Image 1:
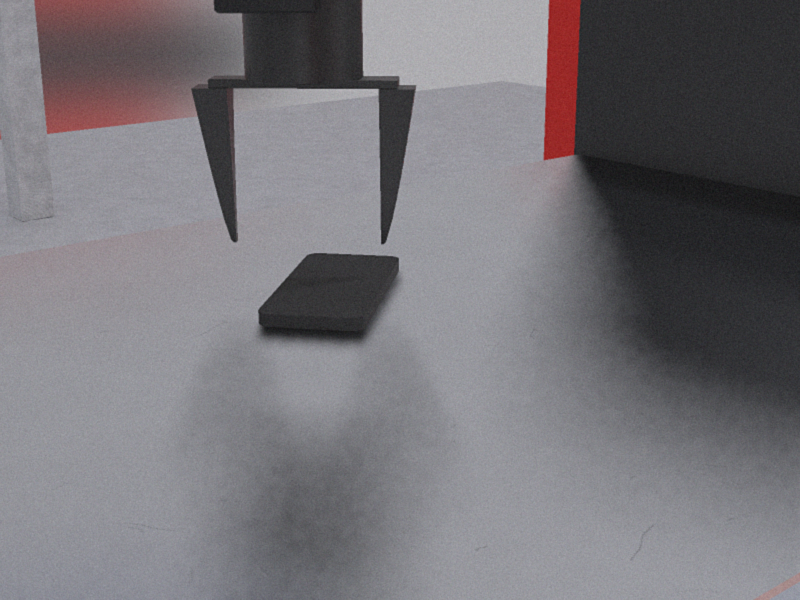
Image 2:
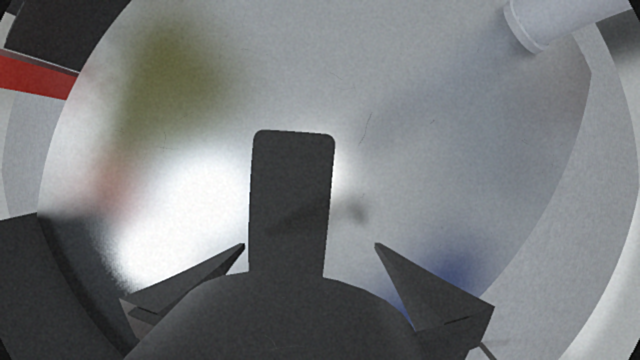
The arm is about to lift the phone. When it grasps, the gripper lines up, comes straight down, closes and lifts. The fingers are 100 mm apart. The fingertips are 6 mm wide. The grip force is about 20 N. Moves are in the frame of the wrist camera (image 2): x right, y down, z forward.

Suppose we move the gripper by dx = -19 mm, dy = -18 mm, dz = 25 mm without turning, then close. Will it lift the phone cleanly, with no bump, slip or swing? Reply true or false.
true
